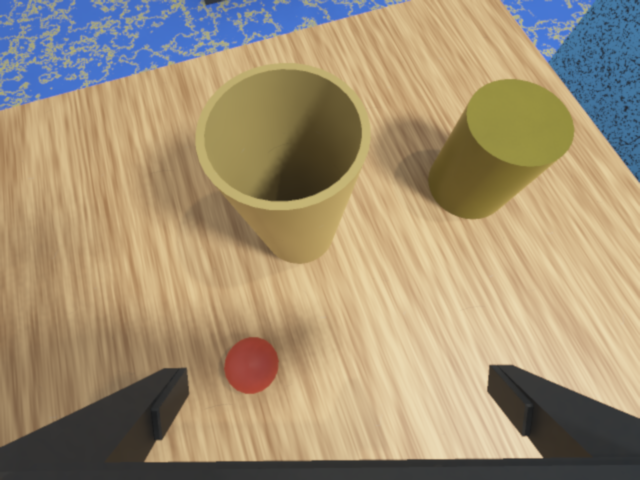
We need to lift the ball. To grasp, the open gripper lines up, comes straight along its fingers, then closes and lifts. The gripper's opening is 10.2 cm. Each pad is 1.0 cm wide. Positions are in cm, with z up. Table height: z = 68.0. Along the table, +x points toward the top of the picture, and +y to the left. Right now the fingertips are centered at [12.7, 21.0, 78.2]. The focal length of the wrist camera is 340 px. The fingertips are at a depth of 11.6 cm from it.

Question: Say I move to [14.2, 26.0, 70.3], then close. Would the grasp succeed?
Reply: No

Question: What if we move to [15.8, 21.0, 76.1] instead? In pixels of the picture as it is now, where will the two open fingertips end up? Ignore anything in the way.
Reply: [216, 299] and [452, 297]

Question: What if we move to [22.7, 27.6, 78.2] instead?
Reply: [65, 134] and [298, 132]
